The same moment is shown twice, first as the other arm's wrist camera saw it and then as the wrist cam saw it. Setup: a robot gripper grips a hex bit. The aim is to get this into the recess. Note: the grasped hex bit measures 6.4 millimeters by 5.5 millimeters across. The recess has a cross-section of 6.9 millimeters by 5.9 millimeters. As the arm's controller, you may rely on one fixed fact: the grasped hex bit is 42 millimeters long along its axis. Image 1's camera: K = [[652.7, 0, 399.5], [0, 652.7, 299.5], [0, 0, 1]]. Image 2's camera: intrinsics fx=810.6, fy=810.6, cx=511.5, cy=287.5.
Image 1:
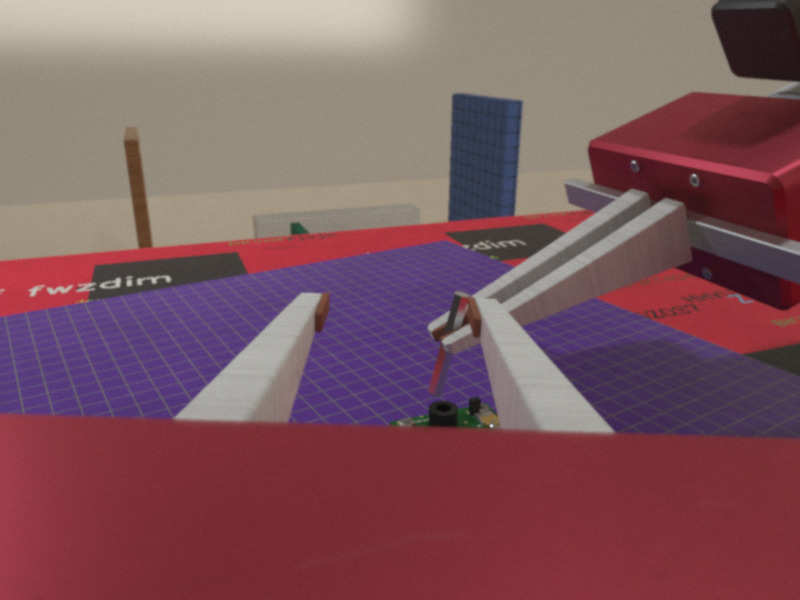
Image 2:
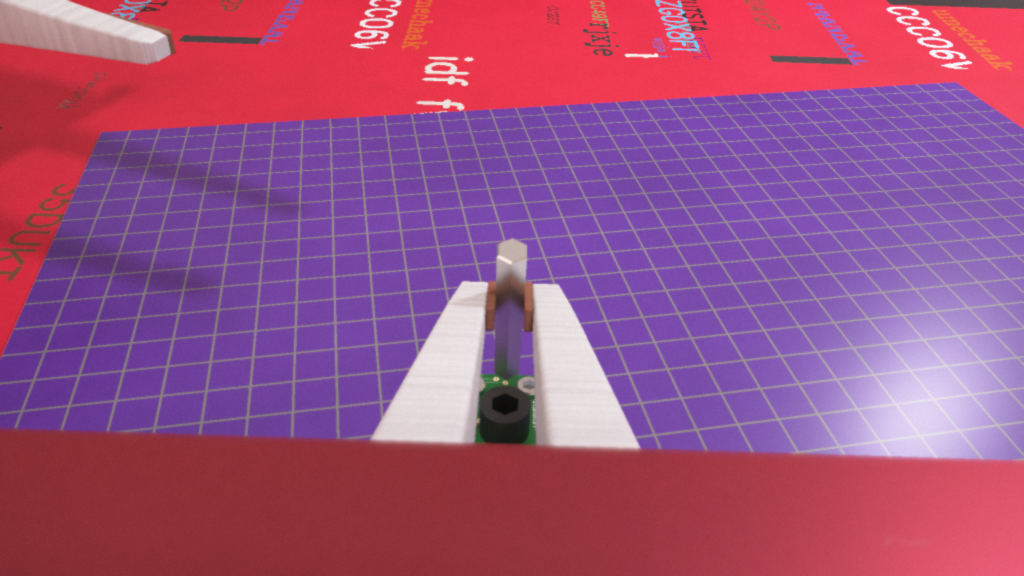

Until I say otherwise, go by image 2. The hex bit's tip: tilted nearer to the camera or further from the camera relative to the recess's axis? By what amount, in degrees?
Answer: further, 15°

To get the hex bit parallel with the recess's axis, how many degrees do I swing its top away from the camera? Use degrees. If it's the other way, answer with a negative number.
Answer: +15

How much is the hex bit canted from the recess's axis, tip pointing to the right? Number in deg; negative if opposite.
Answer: 0

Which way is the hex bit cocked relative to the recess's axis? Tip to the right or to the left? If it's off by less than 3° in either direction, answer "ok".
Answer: ok

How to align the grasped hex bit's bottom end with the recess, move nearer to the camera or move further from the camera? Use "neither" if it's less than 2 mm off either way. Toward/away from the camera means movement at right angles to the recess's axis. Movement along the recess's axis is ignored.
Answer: nearer

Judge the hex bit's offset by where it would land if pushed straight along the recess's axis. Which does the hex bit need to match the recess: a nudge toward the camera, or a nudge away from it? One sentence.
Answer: It needs a nudge toward the camera.

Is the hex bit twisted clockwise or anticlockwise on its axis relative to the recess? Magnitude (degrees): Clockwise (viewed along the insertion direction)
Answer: 0°
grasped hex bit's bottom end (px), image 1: [434, 393]
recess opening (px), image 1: [443, 407]
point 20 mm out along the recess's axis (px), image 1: [444, 362]
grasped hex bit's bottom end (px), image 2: [506, 368]
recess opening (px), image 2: [505, 404]
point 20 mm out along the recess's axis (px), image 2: [507, 337]
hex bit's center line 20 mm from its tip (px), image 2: [509, 317]
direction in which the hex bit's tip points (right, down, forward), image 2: [-0.03, 0.60, 0.80]
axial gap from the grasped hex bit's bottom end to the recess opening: 7.2 mm
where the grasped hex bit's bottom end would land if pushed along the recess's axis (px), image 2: [506, 391]
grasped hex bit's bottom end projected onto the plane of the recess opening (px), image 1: [434, 409]

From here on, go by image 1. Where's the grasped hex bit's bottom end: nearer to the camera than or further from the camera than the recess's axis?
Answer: nearer

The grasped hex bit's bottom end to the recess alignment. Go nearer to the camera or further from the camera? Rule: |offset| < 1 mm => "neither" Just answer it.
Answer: further
